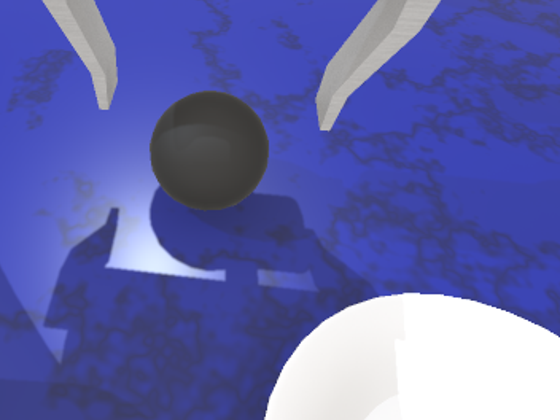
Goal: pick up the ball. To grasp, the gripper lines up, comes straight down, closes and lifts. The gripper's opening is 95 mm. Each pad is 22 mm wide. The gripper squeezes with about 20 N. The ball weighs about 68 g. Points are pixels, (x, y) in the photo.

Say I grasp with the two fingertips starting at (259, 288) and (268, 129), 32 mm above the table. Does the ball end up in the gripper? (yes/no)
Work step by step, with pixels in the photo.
Way in: a finger hits the ball at (250, 113).
Answer: no
